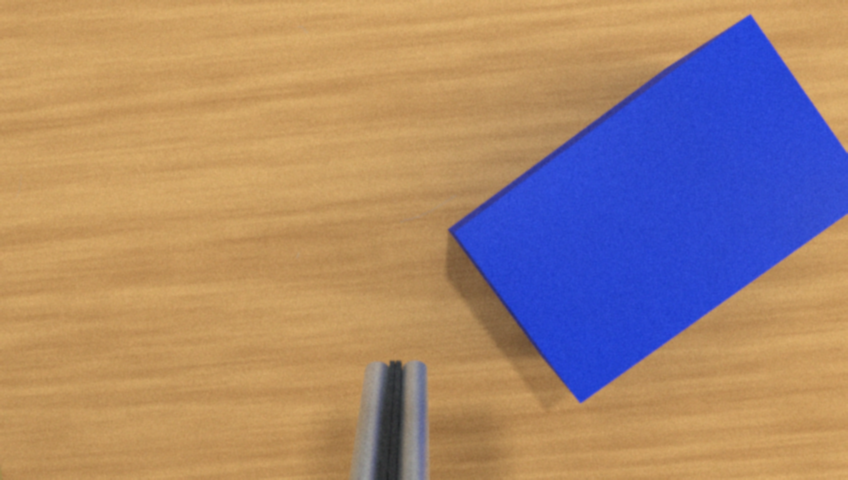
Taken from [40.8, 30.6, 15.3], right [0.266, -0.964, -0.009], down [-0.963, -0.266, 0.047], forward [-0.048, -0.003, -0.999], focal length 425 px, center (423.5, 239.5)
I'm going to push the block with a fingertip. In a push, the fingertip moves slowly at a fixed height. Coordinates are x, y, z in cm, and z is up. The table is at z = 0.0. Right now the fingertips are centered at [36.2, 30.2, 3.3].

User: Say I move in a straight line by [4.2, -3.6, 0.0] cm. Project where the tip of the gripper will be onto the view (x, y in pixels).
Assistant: [562, 272]

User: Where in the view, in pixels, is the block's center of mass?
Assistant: [629, 214]

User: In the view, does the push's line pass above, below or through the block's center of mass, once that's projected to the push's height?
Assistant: Through it

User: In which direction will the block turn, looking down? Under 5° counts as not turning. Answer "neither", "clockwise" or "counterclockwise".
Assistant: neither
